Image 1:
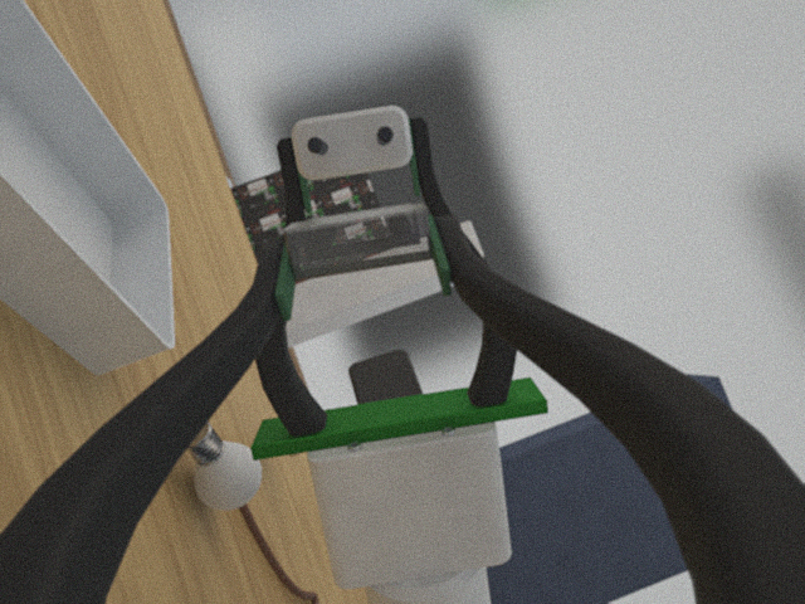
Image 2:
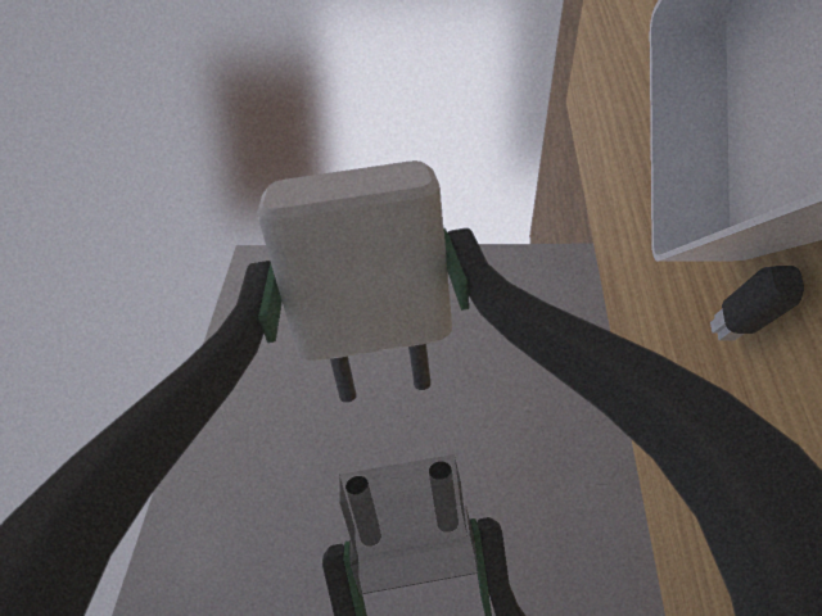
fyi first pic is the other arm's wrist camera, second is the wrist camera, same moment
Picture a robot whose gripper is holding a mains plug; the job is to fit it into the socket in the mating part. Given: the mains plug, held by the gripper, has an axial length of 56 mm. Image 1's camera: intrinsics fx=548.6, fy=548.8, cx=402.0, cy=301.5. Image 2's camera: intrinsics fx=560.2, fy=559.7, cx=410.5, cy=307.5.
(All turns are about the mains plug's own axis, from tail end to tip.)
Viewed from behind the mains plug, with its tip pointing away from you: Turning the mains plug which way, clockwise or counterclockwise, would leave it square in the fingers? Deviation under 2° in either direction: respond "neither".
neither
